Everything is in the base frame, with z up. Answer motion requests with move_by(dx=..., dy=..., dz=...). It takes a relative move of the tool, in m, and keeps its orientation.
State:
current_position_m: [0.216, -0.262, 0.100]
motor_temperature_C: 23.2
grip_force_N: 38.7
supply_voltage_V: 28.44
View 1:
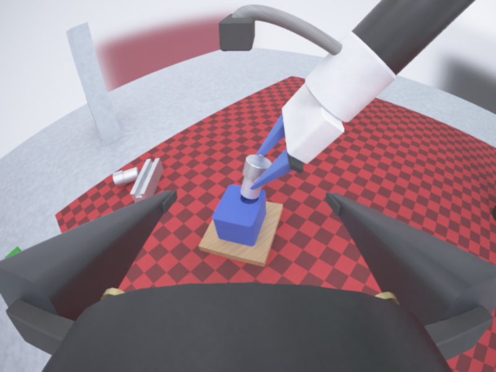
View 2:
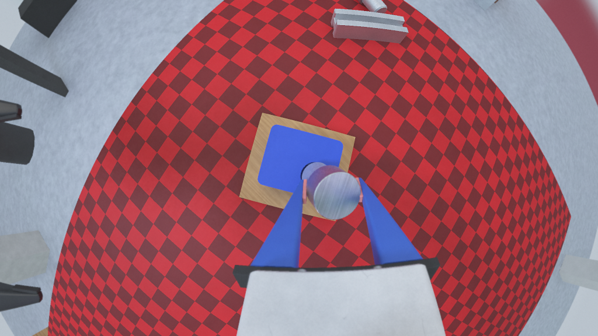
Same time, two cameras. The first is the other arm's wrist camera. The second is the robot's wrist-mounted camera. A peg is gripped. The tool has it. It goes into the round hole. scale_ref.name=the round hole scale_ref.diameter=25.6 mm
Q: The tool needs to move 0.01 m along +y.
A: move_by(dx=0.000, dy=0.010, dz=0.000)
